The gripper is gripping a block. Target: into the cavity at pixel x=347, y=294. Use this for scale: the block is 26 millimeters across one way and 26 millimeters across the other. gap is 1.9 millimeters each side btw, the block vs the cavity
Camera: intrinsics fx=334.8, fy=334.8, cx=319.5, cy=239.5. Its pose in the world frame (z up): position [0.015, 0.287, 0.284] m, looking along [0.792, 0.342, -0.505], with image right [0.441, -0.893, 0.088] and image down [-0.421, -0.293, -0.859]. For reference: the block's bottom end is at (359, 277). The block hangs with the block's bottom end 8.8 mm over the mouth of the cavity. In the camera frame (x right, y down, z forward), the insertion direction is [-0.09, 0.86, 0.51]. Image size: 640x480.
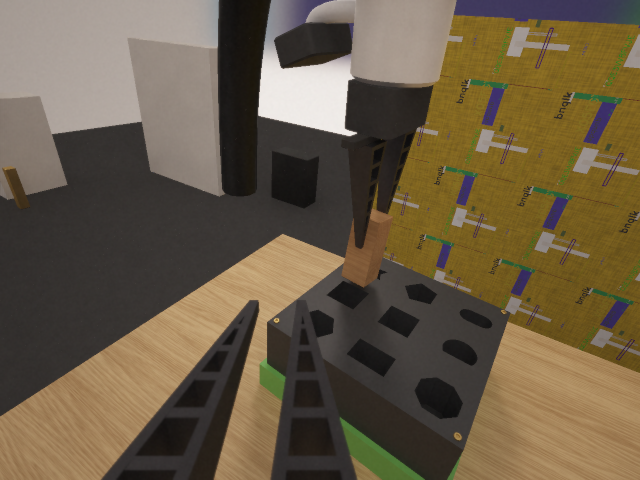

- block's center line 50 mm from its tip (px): (370, 232)
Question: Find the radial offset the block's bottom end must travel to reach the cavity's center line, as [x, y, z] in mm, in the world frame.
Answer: [-19.6, 2.9, 0.0]
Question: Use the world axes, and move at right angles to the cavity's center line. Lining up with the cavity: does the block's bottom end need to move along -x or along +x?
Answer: -x
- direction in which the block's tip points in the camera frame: [-0.15, 0.89, 0.43]
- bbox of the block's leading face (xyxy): [342, 268, 375, 287]
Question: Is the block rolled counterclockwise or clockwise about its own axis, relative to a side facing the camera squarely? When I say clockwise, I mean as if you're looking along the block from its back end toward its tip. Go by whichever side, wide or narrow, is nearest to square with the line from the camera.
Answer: clockwise
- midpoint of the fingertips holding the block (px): (369, 239)
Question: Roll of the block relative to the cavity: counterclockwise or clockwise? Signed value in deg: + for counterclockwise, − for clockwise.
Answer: -2
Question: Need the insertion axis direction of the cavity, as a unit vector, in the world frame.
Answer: [0.00, 0.00, -1.00]
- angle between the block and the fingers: 10°
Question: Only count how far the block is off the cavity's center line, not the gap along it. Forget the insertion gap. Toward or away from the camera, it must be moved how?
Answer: Toward the camera
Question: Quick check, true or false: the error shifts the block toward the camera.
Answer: False
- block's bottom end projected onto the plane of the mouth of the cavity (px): (357, 284)
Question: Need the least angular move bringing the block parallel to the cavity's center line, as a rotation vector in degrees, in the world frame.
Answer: [-1, -6, 0]
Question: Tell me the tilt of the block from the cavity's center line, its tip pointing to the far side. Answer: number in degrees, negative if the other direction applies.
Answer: -5
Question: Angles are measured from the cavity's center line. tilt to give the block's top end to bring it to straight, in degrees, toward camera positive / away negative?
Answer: +5°
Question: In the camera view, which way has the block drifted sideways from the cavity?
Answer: To the right
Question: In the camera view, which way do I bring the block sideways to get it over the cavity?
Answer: To the left
